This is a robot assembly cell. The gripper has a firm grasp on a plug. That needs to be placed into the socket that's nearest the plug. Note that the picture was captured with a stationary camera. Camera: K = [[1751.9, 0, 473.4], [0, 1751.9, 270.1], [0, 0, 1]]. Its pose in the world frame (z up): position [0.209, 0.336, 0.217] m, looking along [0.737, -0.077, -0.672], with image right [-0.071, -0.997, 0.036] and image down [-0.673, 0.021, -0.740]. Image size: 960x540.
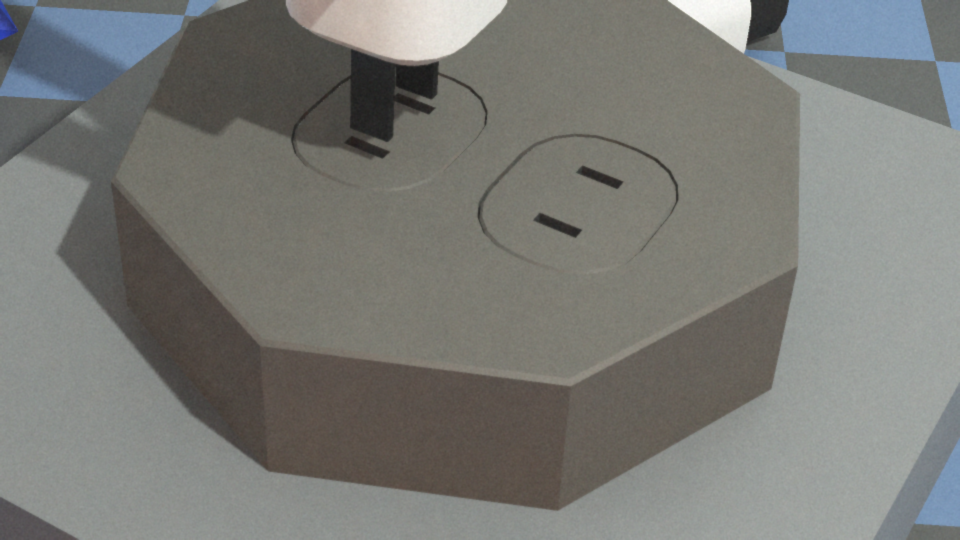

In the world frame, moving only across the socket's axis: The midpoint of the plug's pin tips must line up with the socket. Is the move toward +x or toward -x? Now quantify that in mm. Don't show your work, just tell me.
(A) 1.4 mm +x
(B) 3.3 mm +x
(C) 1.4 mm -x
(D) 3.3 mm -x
B

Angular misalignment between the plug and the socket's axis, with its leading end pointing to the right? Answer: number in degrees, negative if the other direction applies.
-1

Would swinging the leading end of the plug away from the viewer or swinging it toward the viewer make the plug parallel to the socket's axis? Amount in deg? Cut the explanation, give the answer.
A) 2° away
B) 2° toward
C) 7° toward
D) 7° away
A

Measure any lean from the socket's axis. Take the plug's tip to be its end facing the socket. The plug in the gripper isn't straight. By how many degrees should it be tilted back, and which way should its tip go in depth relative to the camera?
2°, tip away from the camera

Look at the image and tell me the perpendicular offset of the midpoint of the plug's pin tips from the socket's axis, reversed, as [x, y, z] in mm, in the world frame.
[3.3, 0.4, 0.0]

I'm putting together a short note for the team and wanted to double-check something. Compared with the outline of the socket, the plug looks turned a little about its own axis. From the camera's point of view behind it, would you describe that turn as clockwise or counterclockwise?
Counterclockwise

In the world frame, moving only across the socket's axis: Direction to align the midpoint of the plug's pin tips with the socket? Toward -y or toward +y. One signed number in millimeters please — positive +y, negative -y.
+0.4

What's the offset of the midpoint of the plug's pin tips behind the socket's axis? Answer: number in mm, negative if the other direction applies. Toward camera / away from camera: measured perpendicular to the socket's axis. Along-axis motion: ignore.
-3.3

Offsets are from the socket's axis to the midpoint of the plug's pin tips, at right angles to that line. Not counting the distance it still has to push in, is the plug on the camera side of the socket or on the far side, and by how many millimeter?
On the camera side, 3.3 mm.

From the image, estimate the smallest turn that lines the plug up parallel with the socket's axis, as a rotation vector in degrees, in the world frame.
[-1, -2, 0]

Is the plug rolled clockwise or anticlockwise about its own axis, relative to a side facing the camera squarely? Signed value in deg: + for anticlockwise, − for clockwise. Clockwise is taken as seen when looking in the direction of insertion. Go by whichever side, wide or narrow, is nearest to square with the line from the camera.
-30
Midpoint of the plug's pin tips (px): (394, 113)
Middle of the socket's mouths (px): (390, 125)
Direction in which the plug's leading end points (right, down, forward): [-0.06, 0.76, 0.64]
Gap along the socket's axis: 4.7 mm
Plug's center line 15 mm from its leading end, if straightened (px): (394, 27)
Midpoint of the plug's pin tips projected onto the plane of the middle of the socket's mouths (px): (394, 138)
